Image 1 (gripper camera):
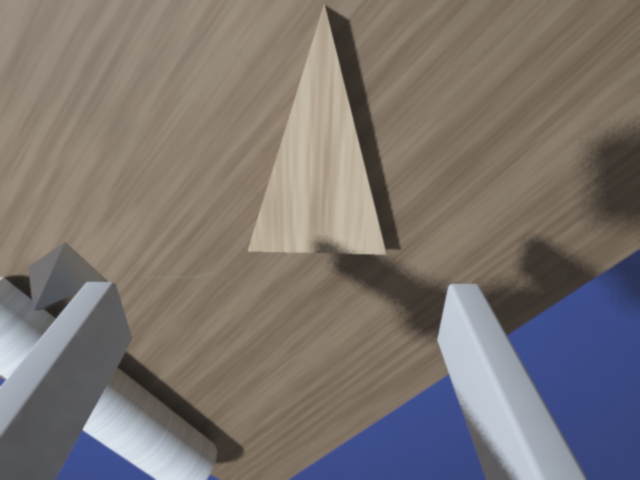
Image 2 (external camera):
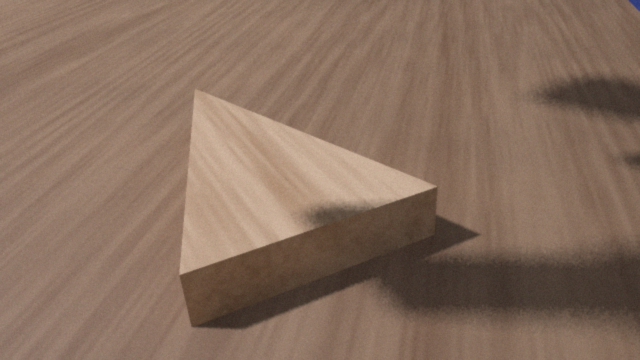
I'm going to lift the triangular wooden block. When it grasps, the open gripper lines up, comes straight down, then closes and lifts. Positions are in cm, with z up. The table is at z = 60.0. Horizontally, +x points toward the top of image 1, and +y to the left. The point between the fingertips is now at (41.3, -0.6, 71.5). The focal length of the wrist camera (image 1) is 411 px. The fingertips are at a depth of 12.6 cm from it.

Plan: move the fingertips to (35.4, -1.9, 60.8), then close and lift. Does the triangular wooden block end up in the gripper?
No.

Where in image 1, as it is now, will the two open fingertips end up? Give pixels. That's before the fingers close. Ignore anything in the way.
(241, 270) and (402, 271)

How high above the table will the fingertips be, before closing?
0.8 cm
